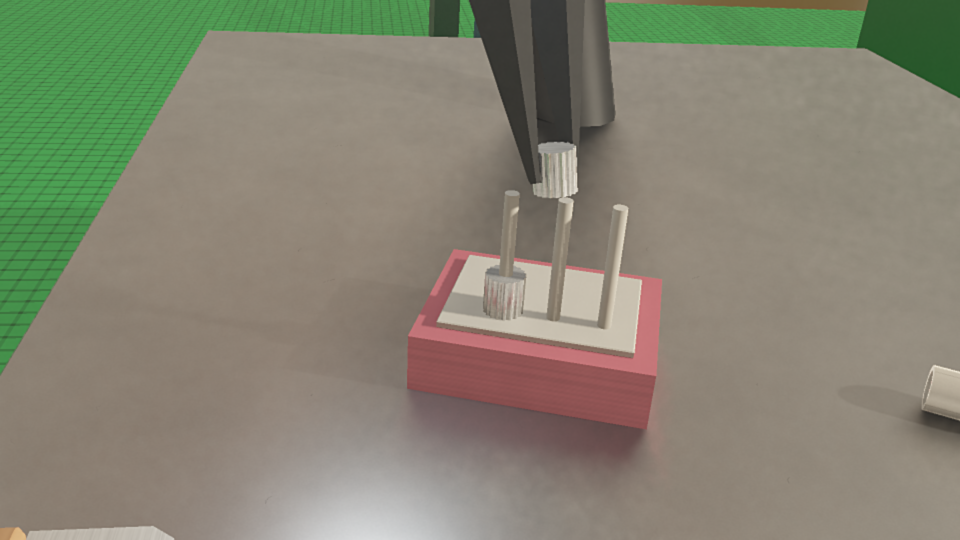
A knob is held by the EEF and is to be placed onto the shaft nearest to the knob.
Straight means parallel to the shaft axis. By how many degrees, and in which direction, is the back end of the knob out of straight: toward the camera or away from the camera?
4.9°, away from the camera
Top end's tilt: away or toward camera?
away
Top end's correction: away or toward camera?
toward
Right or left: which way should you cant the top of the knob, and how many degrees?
Right, 8.0 degrees
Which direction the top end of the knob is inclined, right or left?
It is inclined to the left.
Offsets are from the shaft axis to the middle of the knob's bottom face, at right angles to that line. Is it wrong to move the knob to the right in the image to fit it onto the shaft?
No
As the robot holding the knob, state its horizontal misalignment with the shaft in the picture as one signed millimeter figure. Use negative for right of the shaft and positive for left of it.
+4.9 mm
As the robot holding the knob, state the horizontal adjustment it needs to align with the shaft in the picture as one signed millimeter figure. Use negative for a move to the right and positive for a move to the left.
-4.9 mm
